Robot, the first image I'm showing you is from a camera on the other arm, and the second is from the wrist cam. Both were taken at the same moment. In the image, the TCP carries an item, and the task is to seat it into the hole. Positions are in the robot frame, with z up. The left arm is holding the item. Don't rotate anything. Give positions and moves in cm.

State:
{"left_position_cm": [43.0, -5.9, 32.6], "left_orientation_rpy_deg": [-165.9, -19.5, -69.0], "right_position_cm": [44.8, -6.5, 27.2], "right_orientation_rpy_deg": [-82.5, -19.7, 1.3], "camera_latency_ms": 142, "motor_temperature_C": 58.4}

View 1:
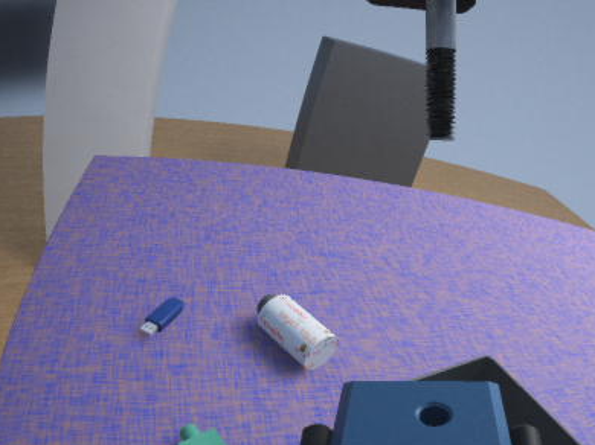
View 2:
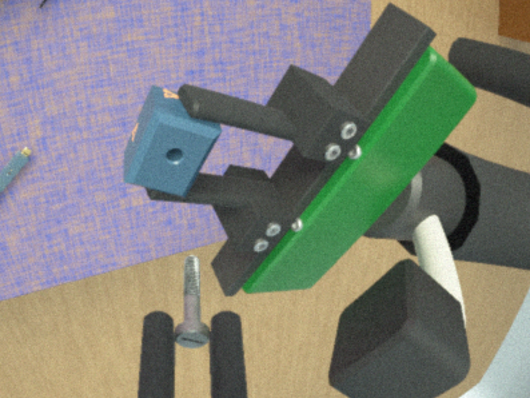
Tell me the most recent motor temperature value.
58.4 C

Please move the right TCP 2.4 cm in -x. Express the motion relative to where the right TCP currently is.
[-2.4, 0.0, 0.0]
